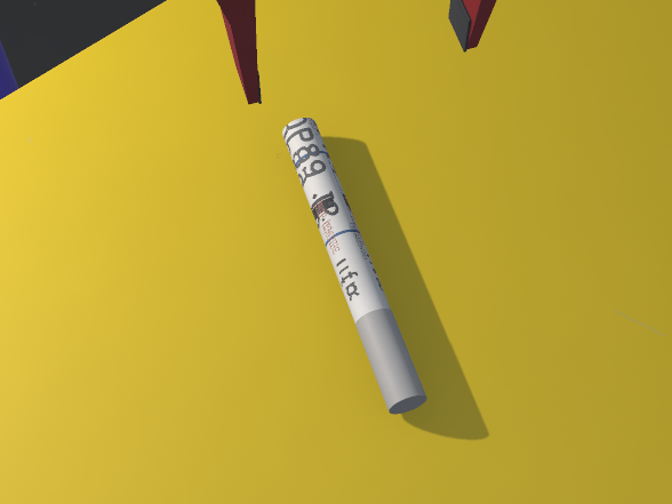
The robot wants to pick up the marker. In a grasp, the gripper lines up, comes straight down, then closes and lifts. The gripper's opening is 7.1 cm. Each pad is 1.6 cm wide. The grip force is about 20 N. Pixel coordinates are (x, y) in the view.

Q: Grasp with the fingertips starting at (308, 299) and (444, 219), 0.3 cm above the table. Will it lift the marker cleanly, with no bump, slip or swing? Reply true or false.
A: true
